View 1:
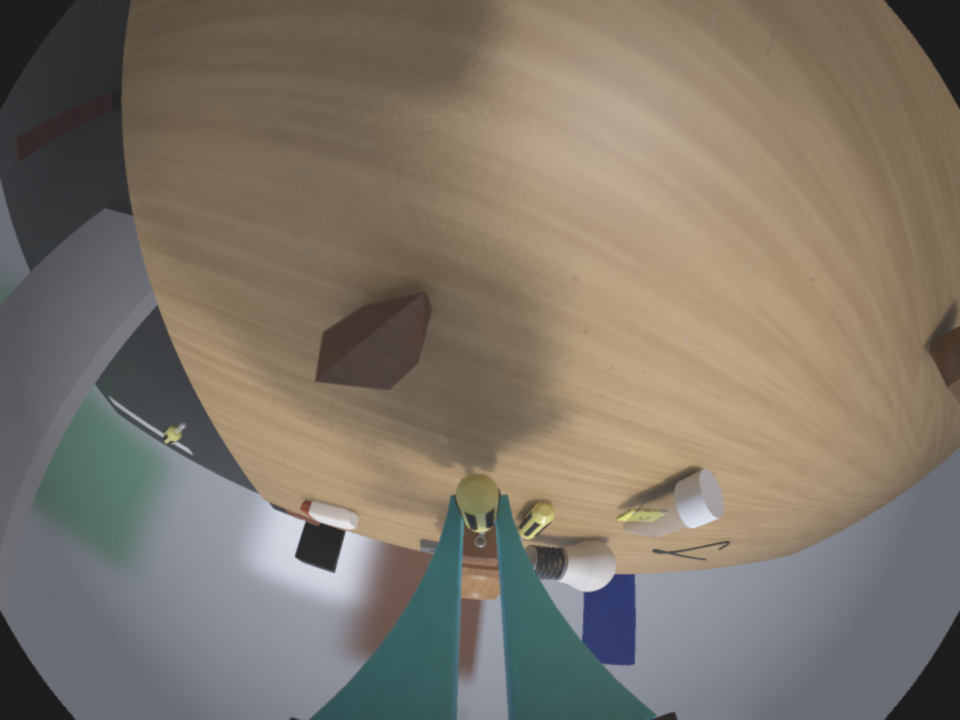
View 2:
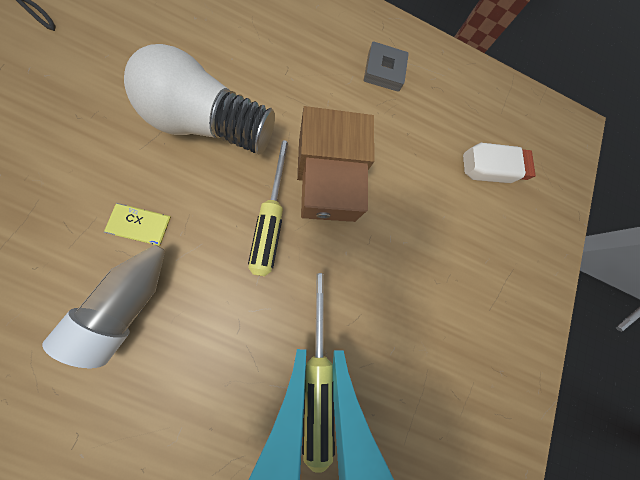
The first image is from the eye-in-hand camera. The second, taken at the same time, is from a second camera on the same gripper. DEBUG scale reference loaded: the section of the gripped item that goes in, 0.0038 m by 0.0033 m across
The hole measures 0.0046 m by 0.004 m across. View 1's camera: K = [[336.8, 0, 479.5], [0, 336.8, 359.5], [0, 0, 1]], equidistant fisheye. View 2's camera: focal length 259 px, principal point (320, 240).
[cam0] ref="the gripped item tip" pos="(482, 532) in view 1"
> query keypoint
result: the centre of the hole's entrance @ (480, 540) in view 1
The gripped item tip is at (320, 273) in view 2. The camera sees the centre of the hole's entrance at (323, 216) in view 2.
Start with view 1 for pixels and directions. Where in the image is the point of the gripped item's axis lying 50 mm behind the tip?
(479, 513)
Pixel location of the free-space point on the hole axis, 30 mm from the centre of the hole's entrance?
(479, 528)
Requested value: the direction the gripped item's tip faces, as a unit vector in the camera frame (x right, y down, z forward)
[0.02, 0.61, 0.79]
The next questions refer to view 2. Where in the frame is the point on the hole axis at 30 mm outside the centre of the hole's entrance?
(322, 272)
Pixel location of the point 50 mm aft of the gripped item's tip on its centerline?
(319, 382)
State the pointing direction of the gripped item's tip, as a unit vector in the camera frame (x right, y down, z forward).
[0.01, -0.95, 0.30]
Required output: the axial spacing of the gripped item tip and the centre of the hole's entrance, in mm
31.0 mm
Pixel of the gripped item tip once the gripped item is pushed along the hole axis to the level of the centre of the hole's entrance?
(321, 215)
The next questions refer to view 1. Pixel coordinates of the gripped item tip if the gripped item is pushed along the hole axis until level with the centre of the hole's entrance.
(482, 544)
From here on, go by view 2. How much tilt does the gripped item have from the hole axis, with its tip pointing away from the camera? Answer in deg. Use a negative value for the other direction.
6.1
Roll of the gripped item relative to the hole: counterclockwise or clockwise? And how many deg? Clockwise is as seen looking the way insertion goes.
Unclear from this view: probably between 5.0 deg clockwise and 34.0 deg counterclockwise. A closer look or another angle would help.
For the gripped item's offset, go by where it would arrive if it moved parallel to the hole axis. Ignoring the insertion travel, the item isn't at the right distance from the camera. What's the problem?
It's too close to the camera.
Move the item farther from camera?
Yes
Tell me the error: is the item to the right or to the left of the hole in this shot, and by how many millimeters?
To the left, 1.0 millimeters
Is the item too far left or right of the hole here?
left
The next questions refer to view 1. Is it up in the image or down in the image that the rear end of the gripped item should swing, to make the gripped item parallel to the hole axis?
Up
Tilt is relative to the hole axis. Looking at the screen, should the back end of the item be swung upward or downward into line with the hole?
upward
